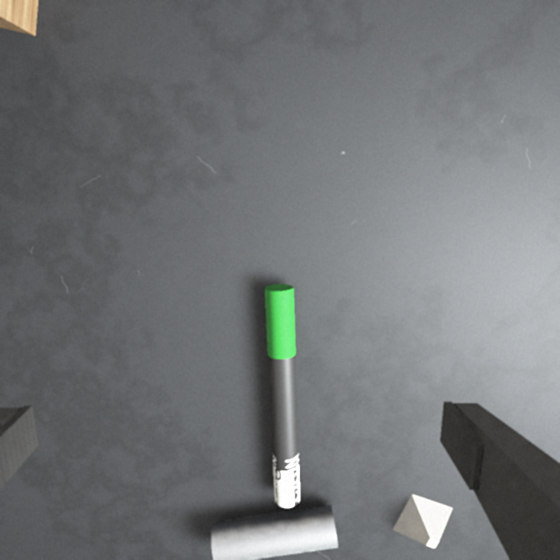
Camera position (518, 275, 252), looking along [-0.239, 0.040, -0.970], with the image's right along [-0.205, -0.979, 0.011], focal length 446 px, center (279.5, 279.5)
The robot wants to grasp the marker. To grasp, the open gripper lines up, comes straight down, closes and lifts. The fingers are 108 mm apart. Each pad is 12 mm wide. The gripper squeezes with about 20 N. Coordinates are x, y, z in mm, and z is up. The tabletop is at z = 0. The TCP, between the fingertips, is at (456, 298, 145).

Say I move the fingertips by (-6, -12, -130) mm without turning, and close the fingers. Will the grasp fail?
Yes.

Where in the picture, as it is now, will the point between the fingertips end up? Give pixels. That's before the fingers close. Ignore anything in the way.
(280, 297)
